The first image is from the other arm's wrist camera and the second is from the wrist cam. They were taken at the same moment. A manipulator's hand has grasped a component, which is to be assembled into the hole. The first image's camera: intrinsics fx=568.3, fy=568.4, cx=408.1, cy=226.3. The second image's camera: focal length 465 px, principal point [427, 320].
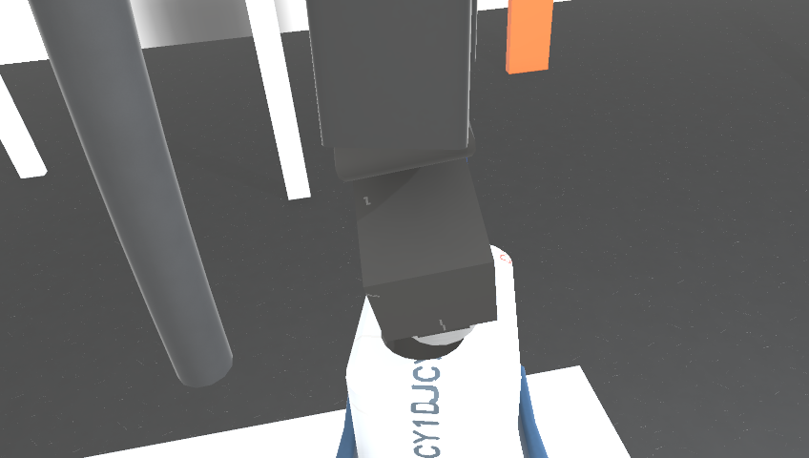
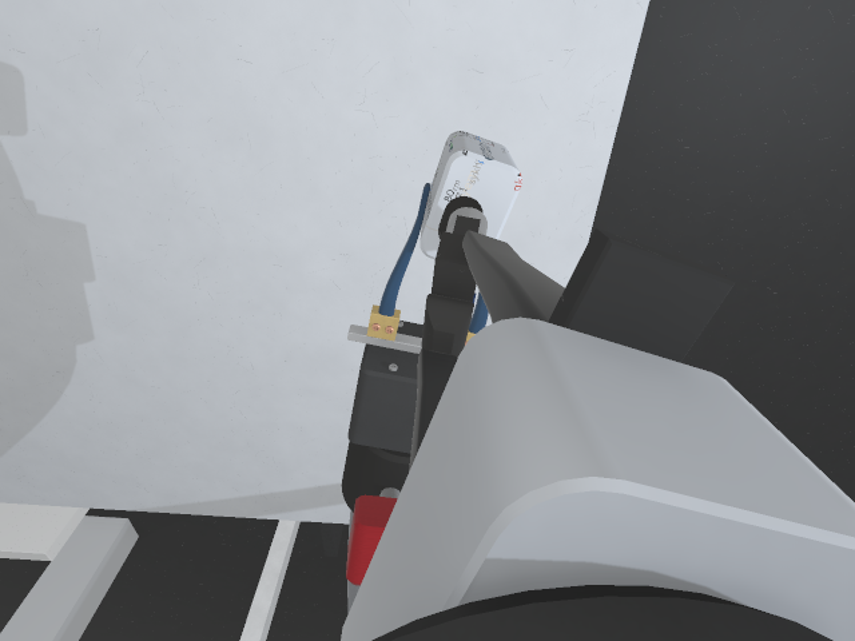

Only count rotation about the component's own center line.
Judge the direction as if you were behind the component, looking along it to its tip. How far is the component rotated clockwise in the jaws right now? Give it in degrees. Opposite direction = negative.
-11
